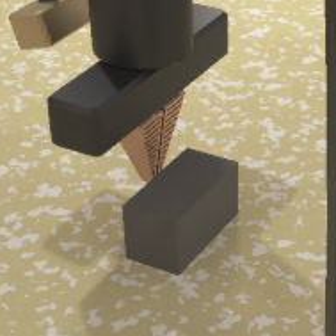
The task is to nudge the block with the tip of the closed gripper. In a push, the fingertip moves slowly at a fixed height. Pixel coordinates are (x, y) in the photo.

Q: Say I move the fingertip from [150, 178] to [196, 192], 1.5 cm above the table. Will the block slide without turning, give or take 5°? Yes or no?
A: No
